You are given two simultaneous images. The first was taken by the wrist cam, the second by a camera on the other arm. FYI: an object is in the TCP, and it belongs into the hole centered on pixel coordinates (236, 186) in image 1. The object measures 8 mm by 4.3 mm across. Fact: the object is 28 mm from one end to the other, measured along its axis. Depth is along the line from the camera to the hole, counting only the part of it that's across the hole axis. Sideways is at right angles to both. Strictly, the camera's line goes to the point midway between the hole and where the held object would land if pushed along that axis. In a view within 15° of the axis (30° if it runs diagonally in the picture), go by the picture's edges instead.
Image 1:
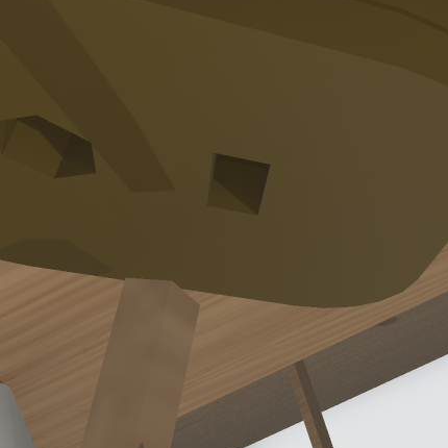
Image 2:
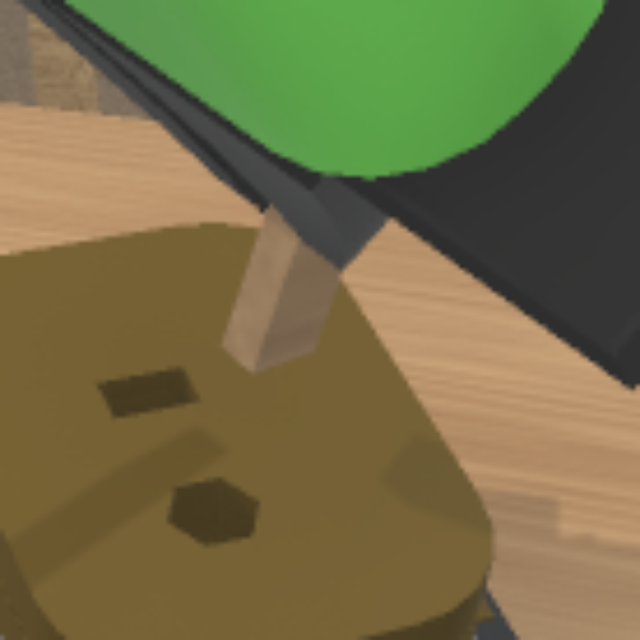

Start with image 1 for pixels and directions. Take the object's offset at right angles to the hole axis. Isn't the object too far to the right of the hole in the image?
No
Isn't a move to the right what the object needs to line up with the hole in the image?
Yes
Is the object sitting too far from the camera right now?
Yes
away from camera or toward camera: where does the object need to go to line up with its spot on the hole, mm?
toward camera, 9.4 mm
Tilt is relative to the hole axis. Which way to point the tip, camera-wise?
Away from the camera.
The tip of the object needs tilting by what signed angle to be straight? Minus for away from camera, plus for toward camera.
-10°
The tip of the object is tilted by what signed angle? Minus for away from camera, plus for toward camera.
+10°
